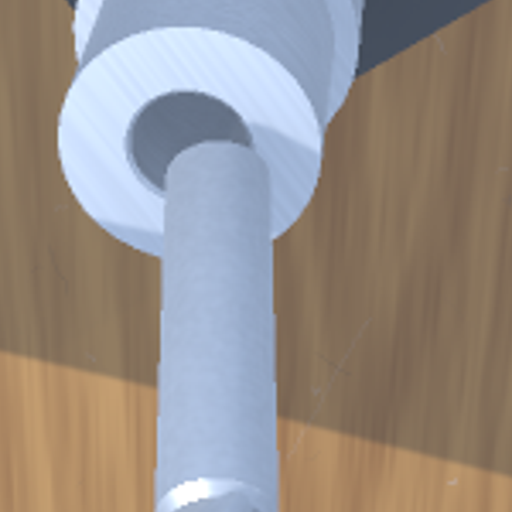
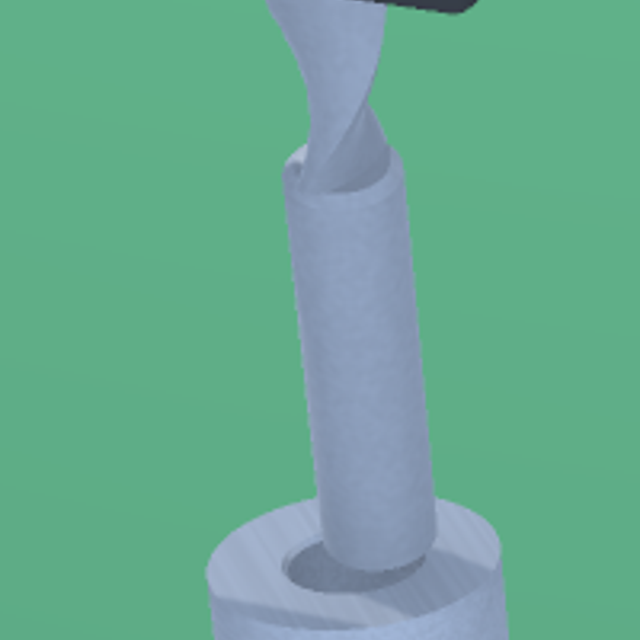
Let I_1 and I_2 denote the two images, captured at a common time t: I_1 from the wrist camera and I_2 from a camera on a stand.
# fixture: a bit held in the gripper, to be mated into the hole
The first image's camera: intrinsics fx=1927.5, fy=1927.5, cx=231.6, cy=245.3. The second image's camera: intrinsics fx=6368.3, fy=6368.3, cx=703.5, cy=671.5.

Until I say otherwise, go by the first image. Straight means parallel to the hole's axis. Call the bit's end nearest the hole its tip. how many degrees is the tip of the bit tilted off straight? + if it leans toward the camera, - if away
+12.6°
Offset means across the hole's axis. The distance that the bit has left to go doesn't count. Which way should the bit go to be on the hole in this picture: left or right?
left
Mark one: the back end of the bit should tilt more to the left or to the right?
left
